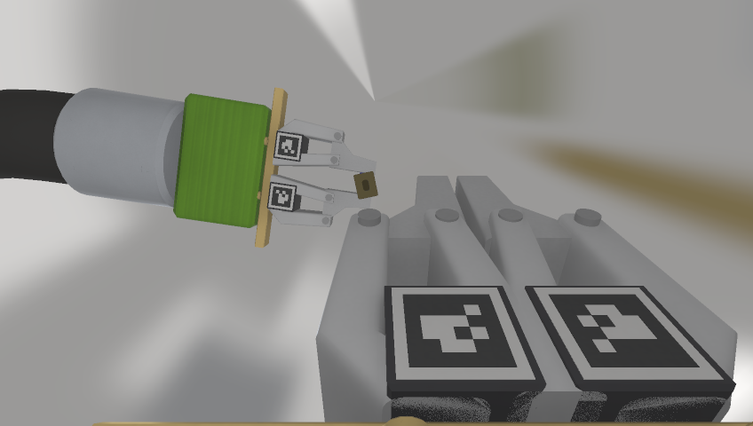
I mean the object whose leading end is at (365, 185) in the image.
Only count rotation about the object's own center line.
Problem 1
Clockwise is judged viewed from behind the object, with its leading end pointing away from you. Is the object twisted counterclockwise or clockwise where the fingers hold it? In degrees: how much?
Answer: clockwise, 20 degrees

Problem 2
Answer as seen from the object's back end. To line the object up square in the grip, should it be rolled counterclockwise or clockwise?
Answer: counterclockwise
